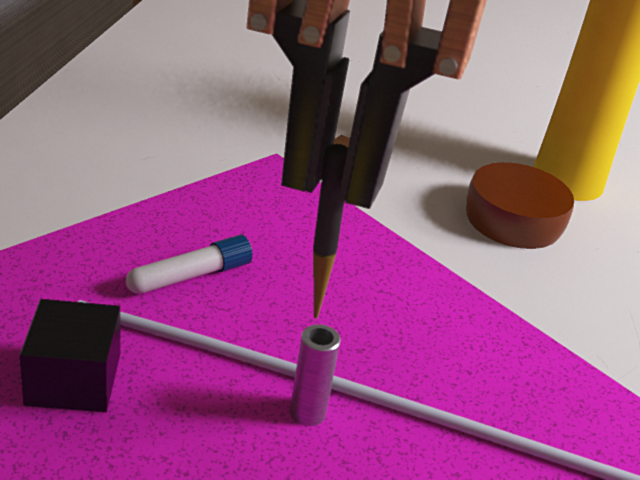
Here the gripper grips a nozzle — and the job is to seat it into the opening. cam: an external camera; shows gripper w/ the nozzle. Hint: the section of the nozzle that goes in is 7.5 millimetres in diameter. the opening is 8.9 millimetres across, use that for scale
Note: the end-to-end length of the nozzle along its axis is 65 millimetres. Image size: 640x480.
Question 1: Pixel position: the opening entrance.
(321, 336)
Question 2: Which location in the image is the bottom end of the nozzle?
(315, 317)
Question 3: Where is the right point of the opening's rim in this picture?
(333, 338)
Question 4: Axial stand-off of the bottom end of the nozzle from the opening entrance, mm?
12.6 mm
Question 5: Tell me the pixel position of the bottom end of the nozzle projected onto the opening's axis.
(326, 308)
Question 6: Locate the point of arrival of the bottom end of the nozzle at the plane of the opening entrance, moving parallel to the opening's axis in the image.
(311, 345)
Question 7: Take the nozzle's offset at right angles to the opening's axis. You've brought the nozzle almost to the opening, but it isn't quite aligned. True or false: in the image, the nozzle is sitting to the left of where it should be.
True
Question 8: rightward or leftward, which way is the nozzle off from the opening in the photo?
leftward
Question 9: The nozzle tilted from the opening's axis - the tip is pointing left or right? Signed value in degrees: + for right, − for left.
1
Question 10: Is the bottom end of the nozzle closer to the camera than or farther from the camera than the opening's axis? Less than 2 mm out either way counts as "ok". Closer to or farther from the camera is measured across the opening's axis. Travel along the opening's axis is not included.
closer
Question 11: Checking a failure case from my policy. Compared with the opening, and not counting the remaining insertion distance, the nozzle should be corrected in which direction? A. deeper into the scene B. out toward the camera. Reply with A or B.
A
